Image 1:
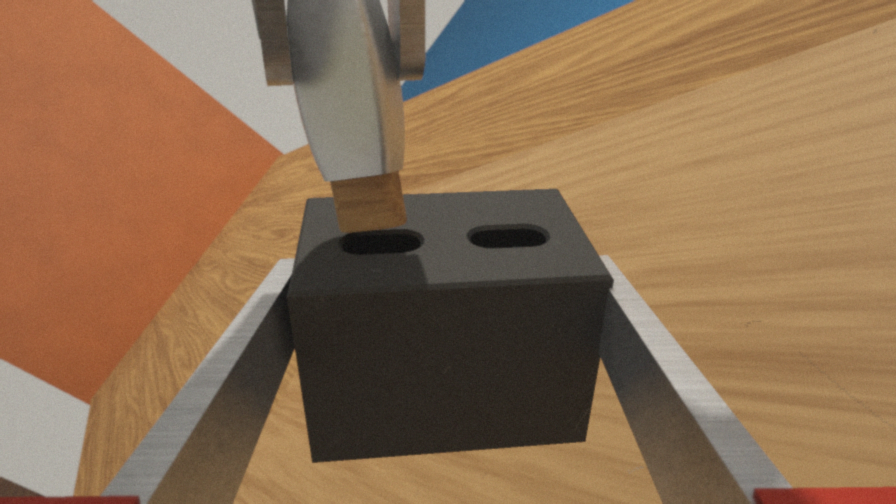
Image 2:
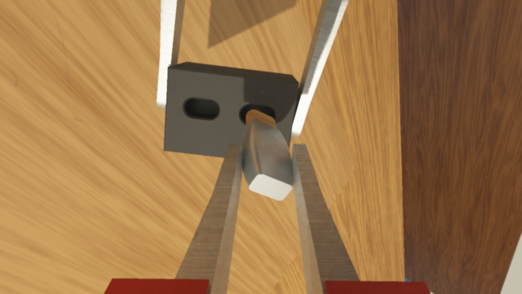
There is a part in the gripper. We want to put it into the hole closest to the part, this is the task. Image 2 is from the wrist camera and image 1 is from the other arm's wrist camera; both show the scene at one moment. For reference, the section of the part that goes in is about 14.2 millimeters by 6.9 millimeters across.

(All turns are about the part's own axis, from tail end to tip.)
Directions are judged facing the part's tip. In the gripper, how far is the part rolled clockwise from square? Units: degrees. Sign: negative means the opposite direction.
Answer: -31.0
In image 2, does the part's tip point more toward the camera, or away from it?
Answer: away
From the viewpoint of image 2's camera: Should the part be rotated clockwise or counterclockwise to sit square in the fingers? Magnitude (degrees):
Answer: counterclockwise, 31.0°
